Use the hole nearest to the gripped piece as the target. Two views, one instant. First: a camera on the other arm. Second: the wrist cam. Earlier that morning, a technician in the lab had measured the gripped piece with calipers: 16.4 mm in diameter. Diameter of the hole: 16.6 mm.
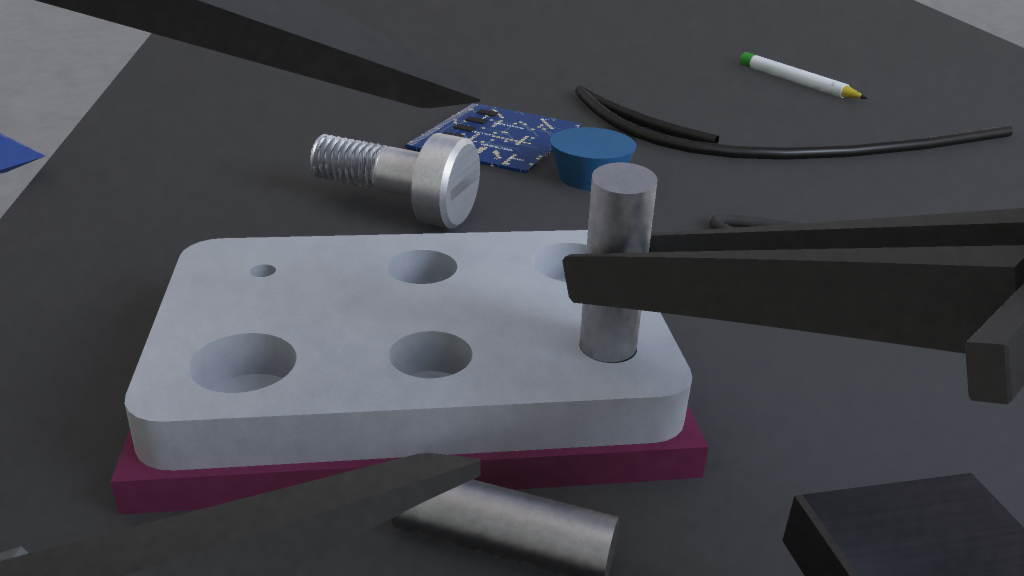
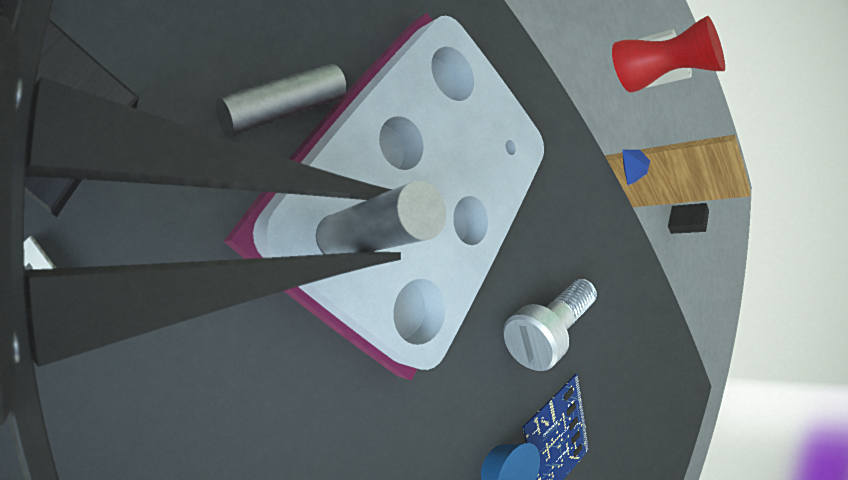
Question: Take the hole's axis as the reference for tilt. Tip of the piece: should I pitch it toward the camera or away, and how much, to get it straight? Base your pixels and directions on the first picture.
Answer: Toward, 6°
